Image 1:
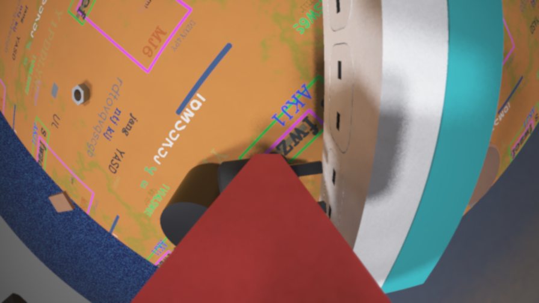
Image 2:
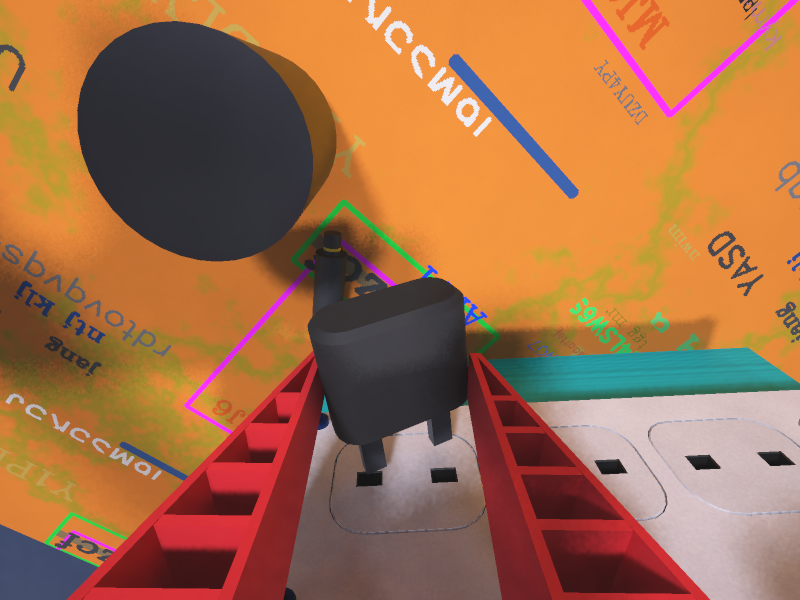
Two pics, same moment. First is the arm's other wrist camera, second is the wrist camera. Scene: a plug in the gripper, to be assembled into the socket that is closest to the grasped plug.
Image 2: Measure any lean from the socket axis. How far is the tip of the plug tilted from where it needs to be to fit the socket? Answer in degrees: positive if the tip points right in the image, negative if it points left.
+5°

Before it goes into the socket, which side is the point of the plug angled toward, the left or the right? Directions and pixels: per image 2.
It's angled toward the right.

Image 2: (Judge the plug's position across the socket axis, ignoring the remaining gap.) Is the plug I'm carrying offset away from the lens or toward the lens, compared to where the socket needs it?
It's offset away from the lens.

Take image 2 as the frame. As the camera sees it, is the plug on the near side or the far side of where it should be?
the far side

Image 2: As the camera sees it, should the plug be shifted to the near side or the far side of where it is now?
the near side

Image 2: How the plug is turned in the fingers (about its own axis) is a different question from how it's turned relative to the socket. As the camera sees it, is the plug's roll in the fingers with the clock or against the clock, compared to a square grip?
against the clock

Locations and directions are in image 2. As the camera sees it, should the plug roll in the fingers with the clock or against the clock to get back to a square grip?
with the clock

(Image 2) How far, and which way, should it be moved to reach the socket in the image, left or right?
1 mm left

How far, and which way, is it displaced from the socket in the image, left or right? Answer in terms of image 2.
1 mm right

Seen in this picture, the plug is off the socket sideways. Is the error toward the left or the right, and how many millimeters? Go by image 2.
Toward the right, 1 mm

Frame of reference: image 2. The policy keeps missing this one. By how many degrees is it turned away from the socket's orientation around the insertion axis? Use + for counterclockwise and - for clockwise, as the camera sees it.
21°

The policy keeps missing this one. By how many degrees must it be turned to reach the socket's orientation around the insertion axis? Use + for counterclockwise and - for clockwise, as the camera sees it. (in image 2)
-21°

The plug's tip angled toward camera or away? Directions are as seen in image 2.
away
